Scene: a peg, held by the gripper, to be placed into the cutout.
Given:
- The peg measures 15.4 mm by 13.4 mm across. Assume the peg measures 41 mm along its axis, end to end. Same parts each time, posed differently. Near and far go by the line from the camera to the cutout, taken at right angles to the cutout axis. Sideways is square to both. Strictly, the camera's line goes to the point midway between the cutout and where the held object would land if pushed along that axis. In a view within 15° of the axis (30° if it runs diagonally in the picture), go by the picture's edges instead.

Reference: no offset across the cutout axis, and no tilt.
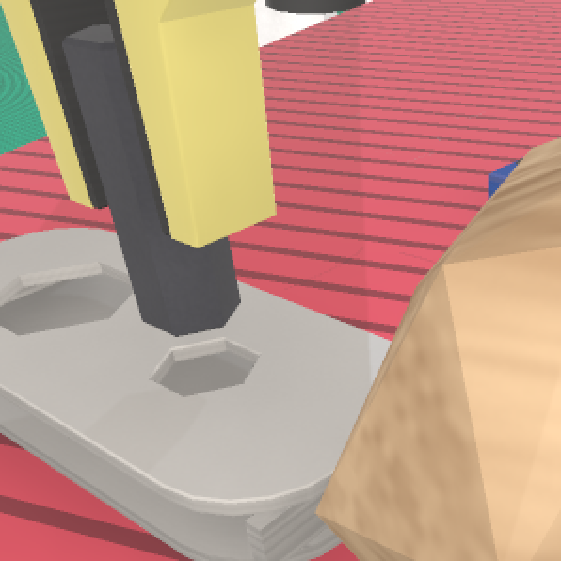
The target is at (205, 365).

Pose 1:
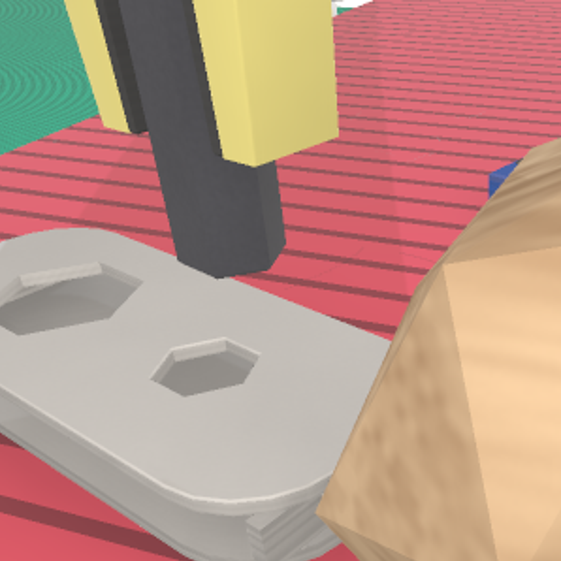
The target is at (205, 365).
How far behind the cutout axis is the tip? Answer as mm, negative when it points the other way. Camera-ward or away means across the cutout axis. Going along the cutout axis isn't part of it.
-8.9

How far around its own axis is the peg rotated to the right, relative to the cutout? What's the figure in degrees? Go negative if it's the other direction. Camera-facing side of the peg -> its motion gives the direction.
0.0

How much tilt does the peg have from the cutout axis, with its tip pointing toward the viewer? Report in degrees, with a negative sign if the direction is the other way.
-1.7

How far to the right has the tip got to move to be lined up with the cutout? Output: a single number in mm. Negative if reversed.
-7.6

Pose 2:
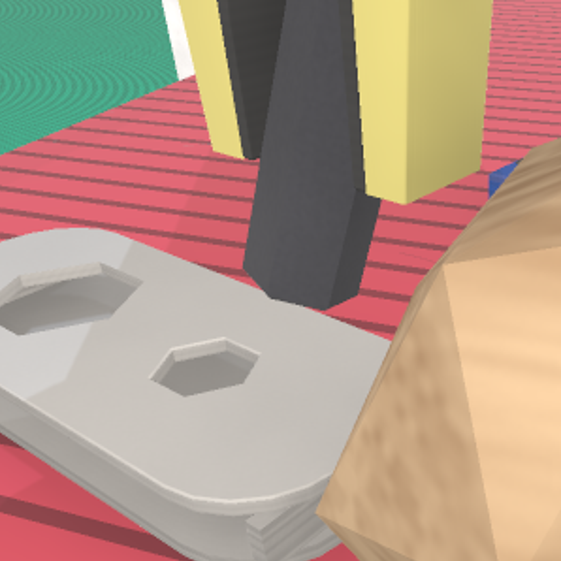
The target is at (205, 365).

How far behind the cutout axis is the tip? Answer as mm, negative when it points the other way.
-20.9

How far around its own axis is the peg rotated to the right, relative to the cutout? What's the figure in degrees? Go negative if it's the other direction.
-18.1

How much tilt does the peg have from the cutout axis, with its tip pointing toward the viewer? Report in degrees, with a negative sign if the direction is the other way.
0.2

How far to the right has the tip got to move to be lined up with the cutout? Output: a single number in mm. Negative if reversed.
-15.6

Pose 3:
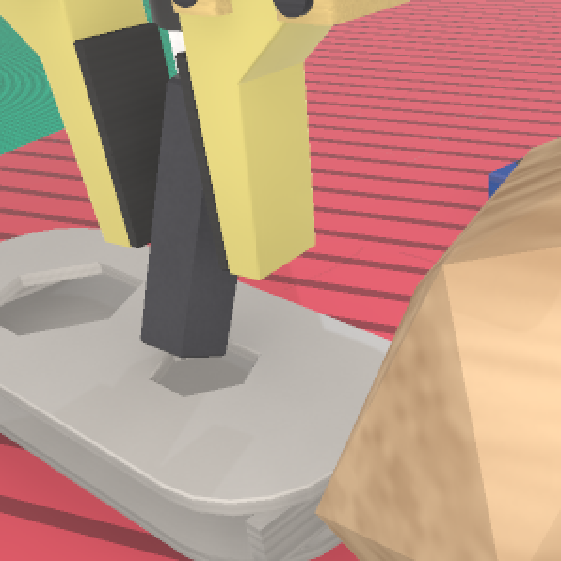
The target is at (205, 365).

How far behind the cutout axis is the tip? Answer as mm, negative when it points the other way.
4.4

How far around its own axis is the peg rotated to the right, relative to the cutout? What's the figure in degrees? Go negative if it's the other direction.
16.6

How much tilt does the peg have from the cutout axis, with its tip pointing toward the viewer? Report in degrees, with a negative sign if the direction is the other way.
4.6

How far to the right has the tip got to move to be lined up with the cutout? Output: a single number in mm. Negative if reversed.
2.3

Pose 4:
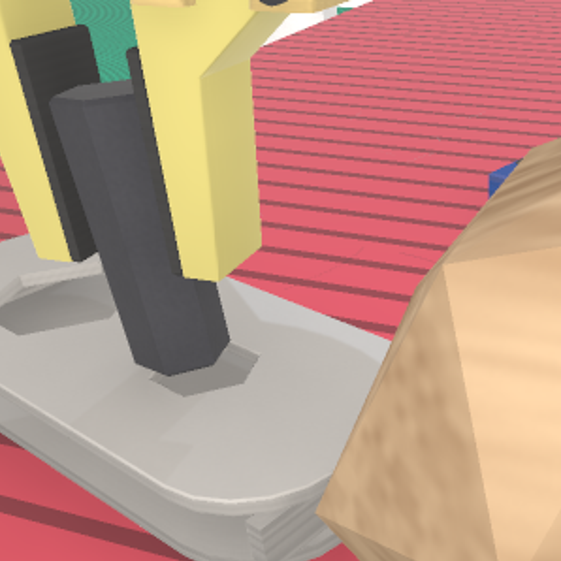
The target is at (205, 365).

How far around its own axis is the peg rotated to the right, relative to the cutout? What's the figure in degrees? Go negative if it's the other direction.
1.7

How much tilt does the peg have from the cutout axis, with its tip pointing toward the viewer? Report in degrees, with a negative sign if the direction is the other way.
3.9

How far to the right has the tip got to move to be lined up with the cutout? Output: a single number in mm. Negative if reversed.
2.9

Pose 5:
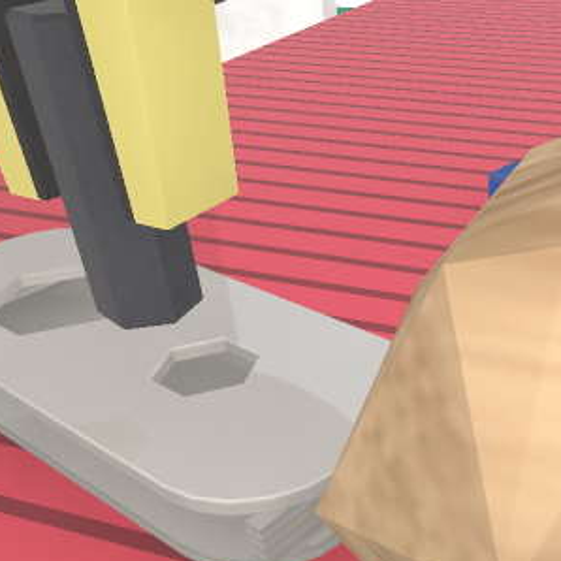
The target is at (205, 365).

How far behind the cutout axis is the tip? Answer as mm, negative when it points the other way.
-2.3

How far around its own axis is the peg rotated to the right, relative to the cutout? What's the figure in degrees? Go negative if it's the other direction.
-8.0

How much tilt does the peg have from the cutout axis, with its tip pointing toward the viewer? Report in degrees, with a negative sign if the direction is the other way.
1.4

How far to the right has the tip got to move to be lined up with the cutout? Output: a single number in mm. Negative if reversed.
5.7
